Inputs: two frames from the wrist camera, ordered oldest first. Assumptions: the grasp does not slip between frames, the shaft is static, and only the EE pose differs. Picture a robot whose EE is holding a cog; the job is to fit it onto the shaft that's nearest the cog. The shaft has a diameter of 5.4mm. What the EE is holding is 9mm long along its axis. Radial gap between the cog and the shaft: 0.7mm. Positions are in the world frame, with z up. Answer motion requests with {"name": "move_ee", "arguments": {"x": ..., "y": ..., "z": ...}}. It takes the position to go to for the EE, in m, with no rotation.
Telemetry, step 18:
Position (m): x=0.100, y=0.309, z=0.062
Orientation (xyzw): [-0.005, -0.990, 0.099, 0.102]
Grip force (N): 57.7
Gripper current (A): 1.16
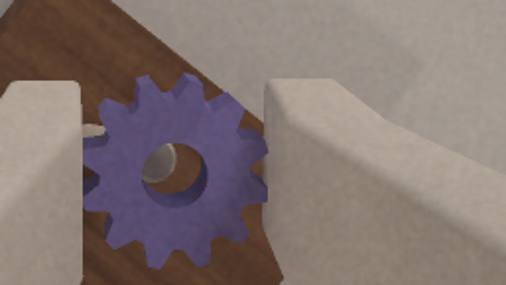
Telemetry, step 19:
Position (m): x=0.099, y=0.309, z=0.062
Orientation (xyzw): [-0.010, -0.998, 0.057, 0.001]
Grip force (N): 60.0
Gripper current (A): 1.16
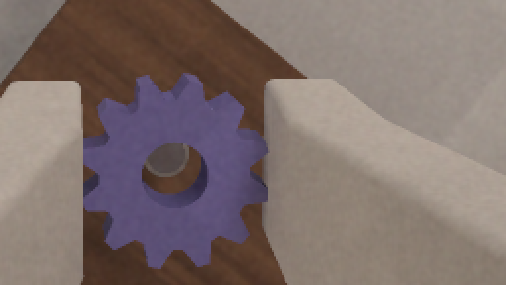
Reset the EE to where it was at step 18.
{"name": "move_ee", "arguments": {"x": 0.100, "y": 0.309, "z": 0.062}}
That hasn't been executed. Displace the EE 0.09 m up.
{"name": "move_ee", "arguments": {"x": 0.099, "y": 0.309, "z": 0.152}}
